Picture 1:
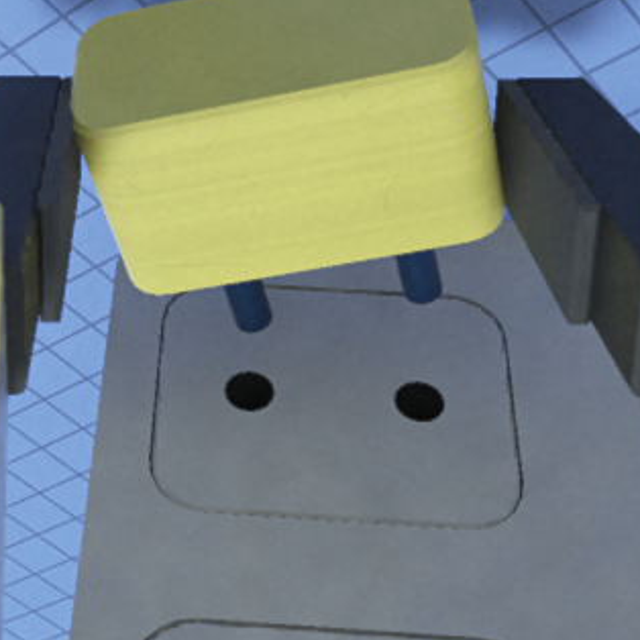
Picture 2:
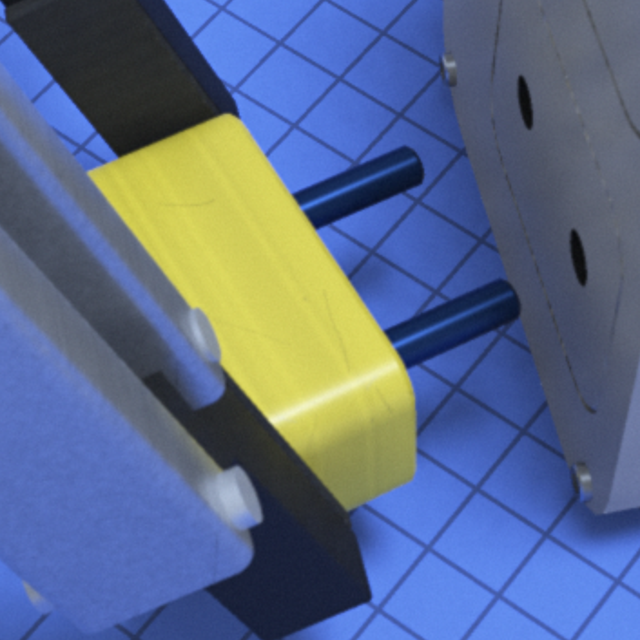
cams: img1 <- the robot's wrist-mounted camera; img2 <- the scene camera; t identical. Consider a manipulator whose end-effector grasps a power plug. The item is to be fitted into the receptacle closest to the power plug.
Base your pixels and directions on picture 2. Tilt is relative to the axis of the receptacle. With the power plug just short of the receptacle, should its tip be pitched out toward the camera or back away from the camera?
Out toward the camera
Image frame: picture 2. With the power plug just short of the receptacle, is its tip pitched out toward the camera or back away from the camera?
Back away from the camera
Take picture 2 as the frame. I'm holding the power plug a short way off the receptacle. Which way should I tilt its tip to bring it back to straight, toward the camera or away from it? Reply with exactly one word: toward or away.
toward
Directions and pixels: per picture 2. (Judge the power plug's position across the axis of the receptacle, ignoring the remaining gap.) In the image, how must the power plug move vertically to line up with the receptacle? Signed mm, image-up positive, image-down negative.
+3 mm
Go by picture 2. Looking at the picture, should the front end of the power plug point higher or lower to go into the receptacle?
lower
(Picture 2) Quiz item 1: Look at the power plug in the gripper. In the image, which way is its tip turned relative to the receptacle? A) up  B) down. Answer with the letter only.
A
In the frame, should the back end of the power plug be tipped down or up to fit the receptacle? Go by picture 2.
up
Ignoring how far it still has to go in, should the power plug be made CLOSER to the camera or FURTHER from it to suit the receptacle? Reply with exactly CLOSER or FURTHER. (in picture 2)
CLOSER
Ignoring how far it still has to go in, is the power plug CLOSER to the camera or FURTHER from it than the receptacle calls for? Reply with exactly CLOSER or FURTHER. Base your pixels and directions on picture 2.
FURTHER
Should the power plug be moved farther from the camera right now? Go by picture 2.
No
